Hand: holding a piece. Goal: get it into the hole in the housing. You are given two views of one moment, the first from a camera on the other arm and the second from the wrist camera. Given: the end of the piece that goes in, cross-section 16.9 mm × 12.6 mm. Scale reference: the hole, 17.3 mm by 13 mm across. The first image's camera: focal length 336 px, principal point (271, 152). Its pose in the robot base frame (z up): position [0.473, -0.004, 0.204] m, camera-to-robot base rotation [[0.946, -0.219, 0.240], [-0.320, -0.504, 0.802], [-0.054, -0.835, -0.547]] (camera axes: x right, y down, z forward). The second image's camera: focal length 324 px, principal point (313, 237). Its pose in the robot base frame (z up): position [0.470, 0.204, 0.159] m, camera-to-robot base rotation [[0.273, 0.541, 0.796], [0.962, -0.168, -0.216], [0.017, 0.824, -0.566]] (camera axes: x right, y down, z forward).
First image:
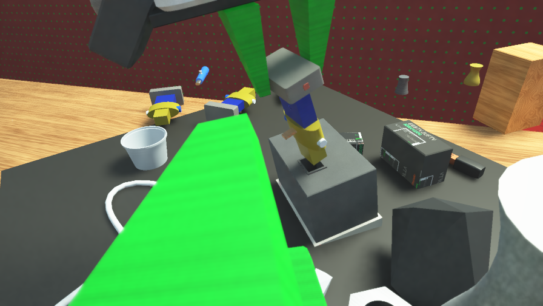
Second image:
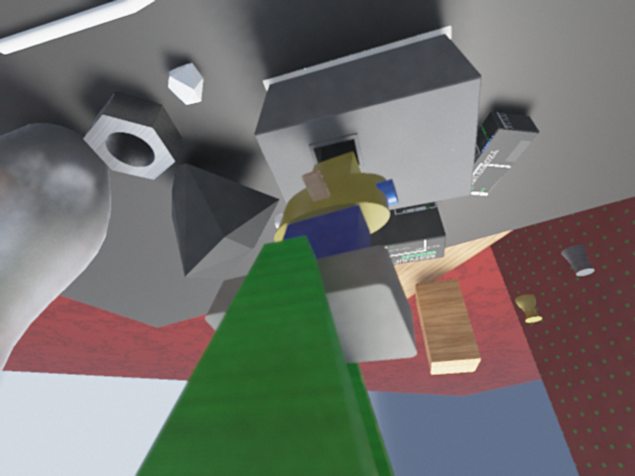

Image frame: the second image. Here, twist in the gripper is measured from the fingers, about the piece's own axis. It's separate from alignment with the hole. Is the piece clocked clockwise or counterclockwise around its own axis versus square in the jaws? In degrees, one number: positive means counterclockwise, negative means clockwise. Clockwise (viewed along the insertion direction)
9.6

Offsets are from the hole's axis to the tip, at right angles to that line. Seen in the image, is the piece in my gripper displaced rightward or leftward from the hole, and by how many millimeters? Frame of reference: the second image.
Rightward, 0.6 mm

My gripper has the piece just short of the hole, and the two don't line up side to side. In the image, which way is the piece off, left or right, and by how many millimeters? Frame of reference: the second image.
Right, 0.6 mm

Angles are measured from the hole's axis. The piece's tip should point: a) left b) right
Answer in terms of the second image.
a

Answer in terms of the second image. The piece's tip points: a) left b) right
b

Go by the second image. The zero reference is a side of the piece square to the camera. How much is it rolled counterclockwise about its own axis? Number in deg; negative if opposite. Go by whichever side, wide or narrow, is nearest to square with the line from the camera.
30.9

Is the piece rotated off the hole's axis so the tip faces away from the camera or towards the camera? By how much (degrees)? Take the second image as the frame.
7.7 degrees away

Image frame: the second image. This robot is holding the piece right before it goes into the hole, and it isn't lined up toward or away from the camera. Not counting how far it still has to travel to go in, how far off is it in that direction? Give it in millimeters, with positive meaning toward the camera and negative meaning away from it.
-2.9 mm

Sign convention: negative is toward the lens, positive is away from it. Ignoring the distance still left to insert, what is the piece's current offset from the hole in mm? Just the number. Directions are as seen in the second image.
2.9

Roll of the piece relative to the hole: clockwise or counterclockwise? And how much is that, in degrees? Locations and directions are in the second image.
9.0 degrees counterclockwise
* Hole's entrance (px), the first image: (311, 163)
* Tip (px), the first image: (314, 155)
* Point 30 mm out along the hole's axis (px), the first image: (306, 130)
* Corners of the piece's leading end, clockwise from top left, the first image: (302, 154), (314, 146), (326, 156), (313, 165)
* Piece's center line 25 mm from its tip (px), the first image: (306, 131)
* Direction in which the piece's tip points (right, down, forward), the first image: [0.31, 0.68, 0.66]
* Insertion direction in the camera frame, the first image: [0.20, 0.79, 0.58]
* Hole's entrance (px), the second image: (336, 156)
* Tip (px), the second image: (339, 170)
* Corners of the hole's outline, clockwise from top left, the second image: (312, 148), (354, 138), (360, 165), (320, 173)
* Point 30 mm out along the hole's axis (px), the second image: (338, 203)
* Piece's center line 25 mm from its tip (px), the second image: (332, 203)
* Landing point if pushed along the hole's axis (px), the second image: (338, 162)
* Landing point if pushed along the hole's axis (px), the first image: (315, 161)
